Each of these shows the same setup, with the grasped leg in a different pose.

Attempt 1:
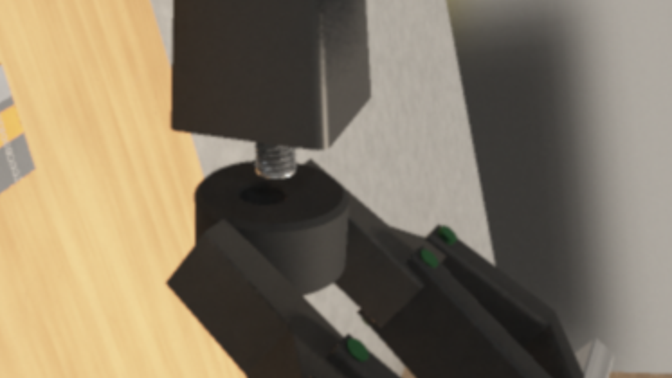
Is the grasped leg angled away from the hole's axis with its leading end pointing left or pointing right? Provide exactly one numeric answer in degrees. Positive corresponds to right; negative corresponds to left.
+3
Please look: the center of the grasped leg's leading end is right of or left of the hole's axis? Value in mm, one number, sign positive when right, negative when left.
+2.4
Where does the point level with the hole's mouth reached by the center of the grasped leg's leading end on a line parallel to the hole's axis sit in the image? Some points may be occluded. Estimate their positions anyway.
[274, 211]

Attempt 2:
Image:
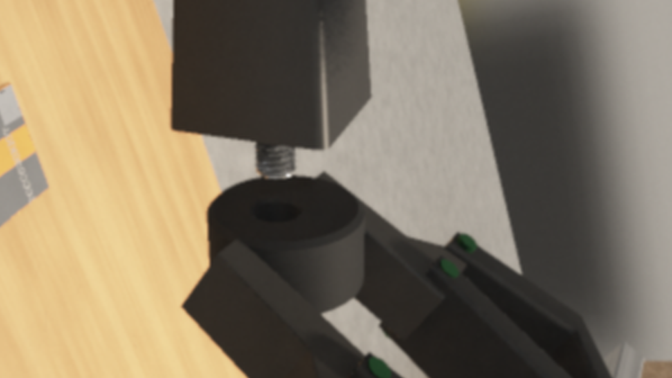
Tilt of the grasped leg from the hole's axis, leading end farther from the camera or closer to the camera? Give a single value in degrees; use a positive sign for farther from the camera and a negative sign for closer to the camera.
0
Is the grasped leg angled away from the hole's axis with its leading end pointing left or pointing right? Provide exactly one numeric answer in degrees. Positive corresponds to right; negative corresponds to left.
0
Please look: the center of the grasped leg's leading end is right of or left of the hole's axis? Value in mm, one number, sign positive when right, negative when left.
0.0
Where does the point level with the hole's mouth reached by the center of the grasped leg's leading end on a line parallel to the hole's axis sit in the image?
[276, 218]

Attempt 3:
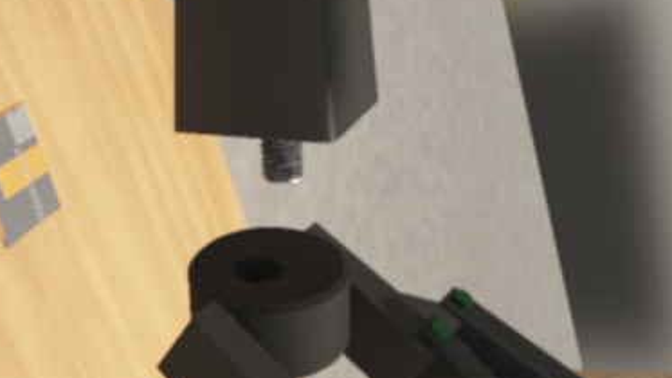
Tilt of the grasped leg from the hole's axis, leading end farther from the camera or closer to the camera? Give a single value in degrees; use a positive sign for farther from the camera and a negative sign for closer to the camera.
-6
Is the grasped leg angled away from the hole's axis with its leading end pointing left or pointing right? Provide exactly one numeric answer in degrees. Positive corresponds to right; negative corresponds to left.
+2
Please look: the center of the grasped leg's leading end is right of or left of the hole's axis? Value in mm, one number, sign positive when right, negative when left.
+5.0
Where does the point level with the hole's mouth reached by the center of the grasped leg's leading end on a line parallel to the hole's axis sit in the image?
[284, 265]
